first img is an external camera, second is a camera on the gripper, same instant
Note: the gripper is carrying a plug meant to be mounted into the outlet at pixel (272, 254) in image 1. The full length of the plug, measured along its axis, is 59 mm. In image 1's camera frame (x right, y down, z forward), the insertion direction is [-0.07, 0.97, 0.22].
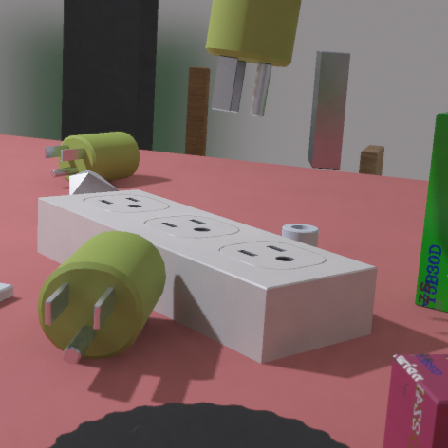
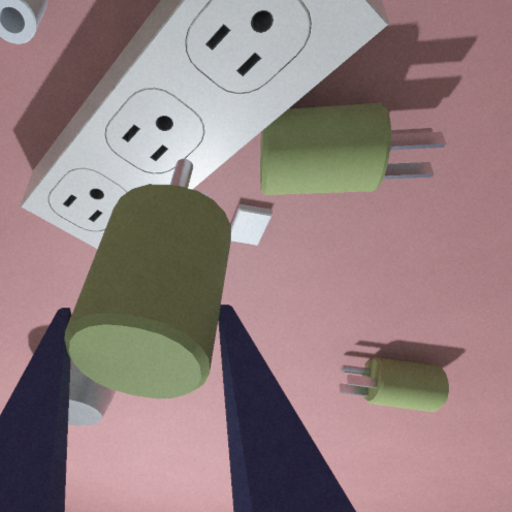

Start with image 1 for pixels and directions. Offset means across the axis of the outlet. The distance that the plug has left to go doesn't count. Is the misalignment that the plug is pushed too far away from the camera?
Yes

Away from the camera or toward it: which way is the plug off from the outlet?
away

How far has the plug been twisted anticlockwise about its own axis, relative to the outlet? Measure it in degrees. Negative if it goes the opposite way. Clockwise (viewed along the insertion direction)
37

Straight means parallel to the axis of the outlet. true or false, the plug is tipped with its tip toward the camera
true

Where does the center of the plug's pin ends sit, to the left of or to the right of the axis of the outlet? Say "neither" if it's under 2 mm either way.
left

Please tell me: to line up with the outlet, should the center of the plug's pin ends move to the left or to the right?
right

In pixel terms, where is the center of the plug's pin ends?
(239, 113)

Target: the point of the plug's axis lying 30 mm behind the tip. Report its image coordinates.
(253, 23)

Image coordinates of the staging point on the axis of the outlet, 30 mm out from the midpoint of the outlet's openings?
(279, 163)

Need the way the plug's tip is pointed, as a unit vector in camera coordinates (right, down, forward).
[-0.16, 0.98, 0.13]

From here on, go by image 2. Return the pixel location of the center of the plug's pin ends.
(183, 183)

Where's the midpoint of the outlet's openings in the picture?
(246, 37)

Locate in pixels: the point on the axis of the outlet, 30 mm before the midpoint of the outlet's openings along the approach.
(246, 99)

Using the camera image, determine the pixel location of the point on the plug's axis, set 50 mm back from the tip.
(143, 330)

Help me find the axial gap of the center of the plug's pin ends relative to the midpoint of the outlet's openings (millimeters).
43.6 mm

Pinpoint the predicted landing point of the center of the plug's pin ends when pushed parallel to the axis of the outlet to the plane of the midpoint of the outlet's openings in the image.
(193, 89)

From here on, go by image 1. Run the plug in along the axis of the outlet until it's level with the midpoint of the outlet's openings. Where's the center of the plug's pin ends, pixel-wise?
(231, 239)

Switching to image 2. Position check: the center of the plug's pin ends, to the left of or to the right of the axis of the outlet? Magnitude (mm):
left, 15.1 mm

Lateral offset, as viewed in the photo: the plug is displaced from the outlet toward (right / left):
Left
